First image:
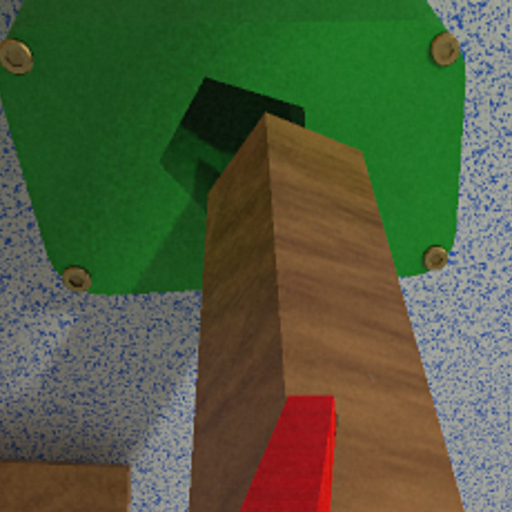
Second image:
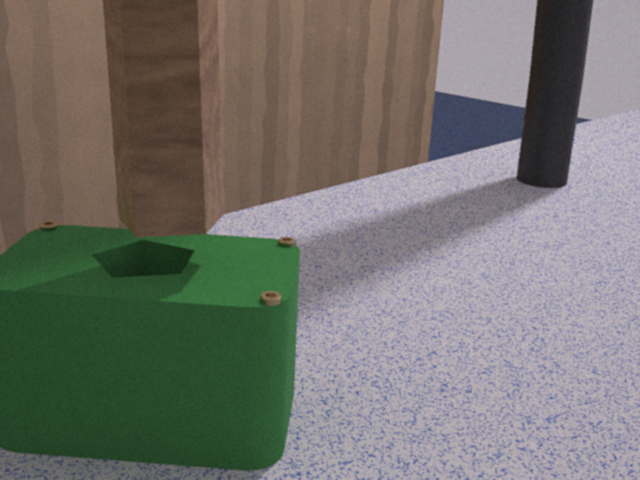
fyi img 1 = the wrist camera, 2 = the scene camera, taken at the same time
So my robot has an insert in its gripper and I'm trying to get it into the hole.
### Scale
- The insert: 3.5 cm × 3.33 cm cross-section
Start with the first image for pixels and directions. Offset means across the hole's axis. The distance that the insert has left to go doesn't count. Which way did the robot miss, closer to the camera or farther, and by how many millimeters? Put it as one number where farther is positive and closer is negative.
+3.3 mm

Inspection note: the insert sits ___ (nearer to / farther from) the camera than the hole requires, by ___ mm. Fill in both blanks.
Farther from, 3.3 mm

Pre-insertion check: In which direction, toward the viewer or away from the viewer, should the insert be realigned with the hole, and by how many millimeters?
Toward the viewer, 3.3 mm

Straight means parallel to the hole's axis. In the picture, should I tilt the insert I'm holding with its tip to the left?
Yes

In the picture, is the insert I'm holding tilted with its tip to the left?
No

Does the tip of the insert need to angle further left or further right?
Further left

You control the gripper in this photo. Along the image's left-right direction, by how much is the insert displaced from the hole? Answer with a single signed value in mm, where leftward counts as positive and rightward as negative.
-10.1 mm

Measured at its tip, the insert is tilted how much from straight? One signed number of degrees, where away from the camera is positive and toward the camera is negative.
+1.8°

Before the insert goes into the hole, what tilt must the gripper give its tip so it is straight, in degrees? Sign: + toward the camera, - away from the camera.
+1.8°

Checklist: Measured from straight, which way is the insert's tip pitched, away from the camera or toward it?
The tip is pitched 1.8° away from the camera.

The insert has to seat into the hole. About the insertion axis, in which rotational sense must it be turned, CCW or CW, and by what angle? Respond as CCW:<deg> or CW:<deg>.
CCW:4.5

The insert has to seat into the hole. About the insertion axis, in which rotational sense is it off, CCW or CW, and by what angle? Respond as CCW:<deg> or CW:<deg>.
CW:4.5
